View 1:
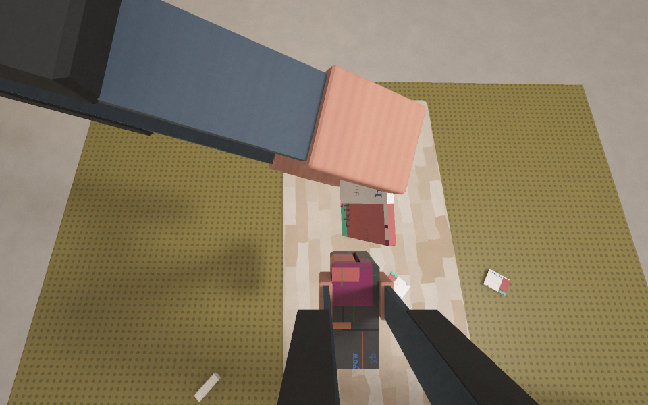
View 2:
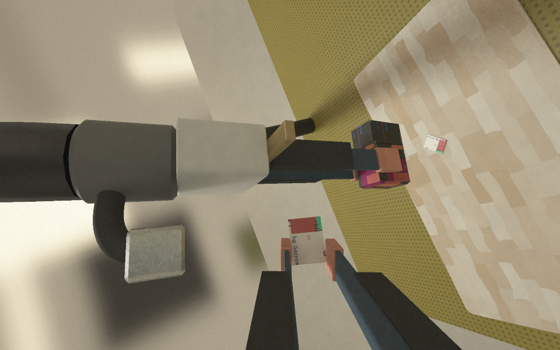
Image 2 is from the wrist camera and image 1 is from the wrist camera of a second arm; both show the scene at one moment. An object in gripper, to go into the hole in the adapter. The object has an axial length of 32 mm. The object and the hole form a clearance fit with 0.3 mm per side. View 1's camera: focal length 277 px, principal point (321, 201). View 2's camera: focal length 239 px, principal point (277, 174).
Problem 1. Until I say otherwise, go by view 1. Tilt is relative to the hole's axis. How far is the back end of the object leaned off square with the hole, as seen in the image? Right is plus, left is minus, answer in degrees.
-3°
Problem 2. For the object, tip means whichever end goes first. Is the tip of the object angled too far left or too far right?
Too far right
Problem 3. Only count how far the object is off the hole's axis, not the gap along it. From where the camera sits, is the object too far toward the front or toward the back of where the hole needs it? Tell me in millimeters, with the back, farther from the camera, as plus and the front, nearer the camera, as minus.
-89 mm
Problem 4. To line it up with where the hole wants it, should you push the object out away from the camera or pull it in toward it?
Push out
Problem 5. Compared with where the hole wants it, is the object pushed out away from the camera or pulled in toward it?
Pulled in
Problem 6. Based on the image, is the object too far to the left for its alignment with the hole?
No
